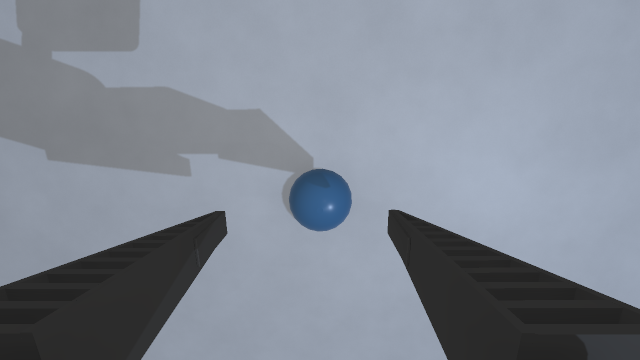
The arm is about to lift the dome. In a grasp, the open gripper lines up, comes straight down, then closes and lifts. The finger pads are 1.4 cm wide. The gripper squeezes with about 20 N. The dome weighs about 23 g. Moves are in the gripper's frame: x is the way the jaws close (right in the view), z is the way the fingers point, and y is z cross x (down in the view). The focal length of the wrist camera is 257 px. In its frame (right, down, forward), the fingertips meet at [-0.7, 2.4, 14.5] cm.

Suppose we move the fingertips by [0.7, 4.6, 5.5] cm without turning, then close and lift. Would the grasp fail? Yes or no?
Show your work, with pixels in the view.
Open fingertips: [264, 248] and [376, 248]
Their height above the table: 1.7 cm
Way in: clear.
Between the pads: nothing. They close 0.9 cm to the side of it.
Answer: Yes

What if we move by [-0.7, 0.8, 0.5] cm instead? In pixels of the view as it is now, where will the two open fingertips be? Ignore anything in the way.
[219, 231] and [372, 230]

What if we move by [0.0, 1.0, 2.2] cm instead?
[240, 222] and [378, 222]
